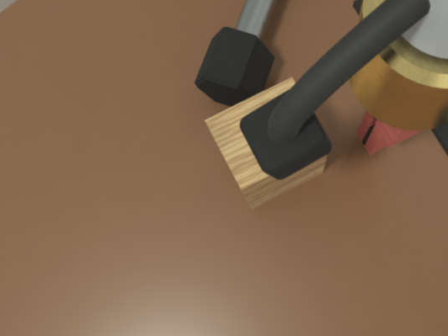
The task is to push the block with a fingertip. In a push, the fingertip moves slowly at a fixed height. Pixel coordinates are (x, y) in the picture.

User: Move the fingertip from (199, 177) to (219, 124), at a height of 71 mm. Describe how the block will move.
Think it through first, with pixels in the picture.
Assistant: In the picture, it goes mostly up.
The center of mass is at (269, 149). Projected to the push's height, it's at (267, 134).
The push's line passes left of the center of mass.
Pushing up, left of the center of mass, turns it clockwise.
Answer: It slides, and turns clockwise by about 20° (seen from above).
